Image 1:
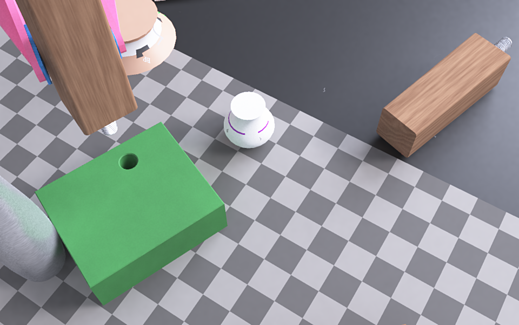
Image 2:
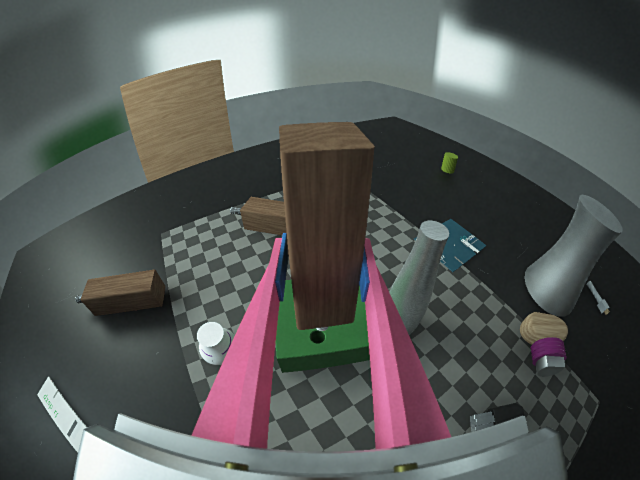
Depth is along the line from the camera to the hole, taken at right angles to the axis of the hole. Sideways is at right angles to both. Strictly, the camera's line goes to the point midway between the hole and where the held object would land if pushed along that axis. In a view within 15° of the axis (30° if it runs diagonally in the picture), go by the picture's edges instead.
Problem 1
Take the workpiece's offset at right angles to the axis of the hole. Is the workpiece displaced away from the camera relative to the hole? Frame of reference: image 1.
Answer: Yes
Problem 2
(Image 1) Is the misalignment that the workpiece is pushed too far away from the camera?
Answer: Yes
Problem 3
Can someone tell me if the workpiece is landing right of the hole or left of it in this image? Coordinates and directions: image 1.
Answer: It's landing left of it.
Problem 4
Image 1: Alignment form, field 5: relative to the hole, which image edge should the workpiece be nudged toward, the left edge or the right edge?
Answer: Right edge
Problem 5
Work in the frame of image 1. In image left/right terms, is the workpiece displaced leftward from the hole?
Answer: Yes
